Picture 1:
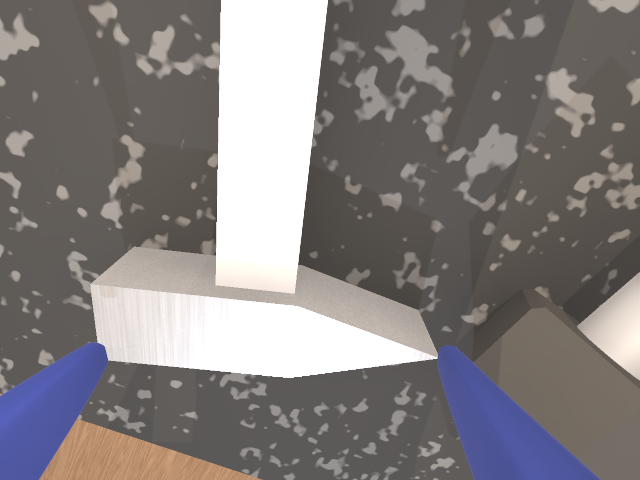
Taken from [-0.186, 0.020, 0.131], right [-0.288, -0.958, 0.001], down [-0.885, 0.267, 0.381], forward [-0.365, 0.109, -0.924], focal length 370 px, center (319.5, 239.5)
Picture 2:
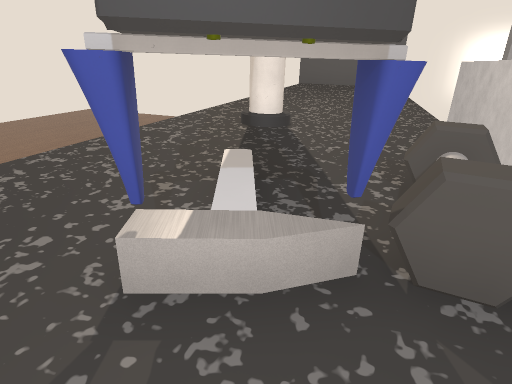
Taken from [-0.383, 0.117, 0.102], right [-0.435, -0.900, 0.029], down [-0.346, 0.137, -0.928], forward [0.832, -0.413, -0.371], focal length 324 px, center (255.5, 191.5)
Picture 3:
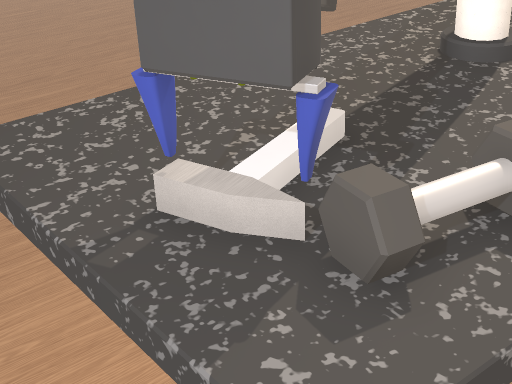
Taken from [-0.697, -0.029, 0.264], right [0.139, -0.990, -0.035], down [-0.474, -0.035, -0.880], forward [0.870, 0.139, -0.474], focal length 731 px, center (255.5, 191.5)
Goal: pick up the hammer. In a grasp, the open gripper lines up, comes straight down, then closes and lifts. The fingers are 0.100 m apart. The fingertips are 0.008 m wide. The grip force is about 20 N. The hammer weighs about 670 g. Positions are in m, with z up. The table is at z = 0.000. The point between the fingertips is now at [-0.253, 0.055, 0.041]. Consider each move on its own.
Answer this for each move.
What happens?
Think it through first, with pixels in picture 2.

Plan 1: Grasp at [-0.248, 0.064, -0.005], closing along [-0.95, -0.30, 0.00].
Open fingertips: [180, 239] and [303, 329]
Their height above the table: -0.005 m
Way in: a finger hits the table at [307, 329].
Answer: A finger hits the table on the way in.

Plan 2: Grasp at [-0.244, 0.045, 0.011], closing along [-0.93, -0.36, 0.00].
Open fingertips: [202, 212] and [339, 280]
Their height above the table: 0.011 m
Way in: clear.
The fingers overlap it by 0.019 m from their tips.
They meet a corner or a slope.
That's too steep for friction to hold.
Answer: It slips out of the fingers as they lift.
